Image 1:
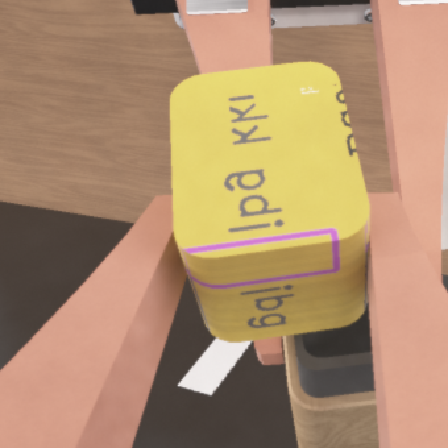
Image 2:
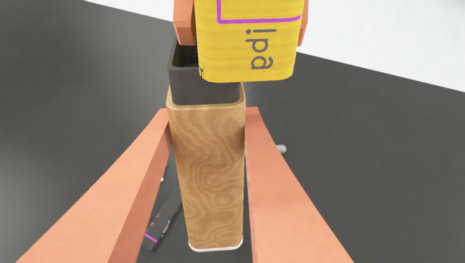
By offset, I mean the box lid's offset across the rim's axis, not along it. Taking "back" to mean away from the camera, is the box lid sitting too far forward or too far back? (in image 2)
too far forward
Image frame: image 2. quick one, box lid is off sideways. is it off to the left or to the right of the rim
to the right
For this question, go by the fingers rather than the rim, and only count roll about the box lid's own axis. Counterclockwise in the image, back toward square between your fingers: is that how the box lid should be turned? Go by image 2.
No
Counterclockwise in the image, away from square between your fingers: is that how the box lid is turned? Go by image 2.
Yes
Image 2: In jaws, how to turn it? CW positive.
+9°
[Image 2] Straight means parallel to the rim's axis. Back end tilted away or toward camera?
toward
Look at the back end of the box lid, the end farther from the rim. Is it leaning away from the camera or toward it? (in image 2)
Toward it
